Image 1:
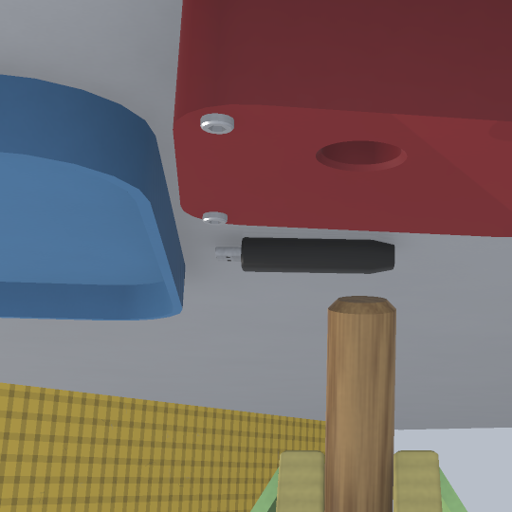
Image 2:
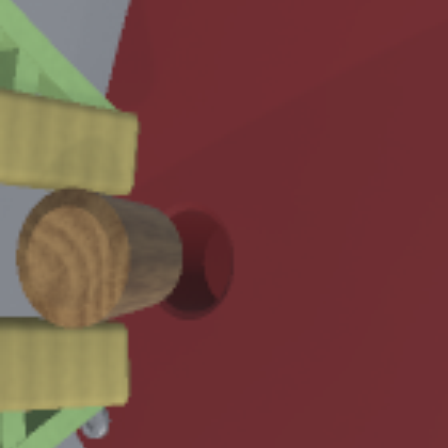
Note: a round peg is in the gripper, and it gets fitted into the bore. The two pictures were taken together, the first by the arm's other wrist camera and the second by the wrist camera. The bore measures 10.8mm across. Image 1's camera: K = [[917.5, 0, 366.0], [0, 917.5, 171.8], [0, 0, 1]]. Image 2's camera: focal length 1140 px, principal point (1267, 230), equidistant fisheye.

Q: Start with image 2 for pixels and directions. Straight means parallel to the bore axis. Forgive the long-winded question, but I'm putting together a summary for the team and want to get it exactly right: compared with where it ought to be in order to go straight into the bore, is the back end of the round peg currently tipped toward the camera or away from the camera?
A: Toward
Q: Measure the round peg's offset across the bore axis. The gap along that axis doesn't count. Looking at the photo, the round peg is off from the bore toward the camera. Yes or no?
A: Yes
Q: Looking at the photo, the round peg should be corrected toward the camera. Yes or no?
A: No
